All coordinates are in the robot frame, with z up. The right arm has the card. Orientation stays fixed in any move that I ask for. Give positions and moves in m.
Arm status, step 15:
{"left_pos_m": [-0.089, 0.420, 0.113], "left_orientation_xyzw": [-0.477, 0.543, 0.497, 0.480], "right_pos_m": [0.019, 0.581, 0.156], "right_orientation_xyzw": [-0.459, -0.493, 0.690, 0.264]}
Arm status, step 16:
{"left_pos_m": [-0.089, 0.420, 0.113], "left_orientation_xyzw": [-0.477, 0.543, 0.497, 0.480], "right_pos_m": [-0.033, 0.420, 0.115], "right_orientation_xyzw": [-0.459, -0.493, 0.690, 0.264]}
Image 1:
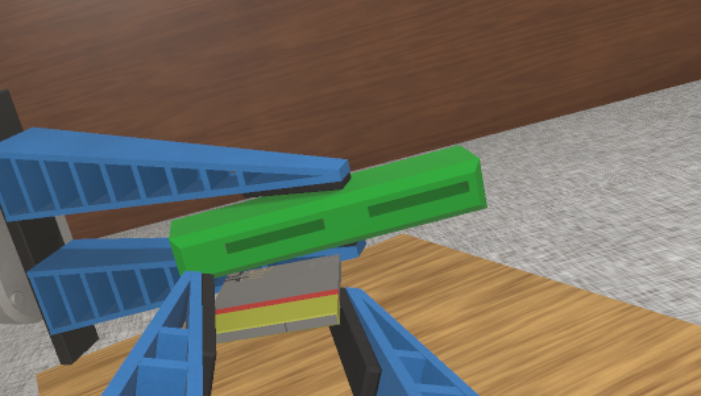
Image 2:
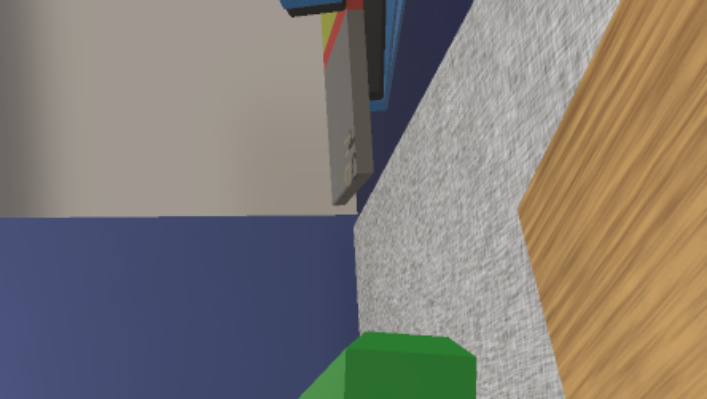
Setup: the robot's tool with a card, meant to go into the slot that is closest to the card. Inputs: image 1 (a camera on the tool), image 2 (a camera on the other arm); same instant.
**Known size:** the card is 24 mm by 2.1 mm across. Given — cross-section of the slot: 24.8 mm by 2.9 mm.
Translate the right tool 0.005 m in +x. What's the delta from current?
[0.005, 0.000, 0.000]
